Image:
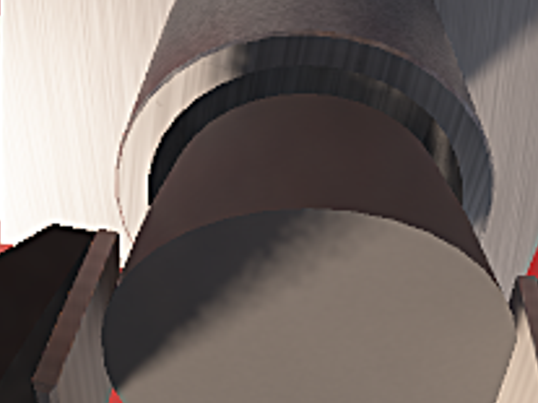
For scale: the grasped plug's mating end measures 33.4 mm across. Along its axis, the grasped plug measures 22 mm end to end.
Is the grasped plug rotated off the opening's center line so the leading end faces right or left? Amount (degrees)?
0.2° right
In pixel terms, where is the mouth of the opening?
(305, 206)
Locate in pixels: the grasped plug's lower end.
(306, 214)
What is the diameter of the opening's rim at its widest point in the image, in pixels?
314
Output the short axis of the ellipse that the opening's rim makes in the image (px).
251
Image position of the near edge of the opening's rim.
(304, 65)
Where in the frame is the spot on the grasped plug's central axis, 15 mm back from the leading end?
(307, 312)
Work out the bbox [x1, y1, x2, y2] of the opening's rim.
[147, 65, 461, 317]
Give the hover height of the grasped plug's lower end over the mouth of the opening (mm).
2
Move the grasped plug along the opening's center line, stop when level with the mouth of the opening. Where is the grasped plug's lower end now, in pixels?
(306, 205)
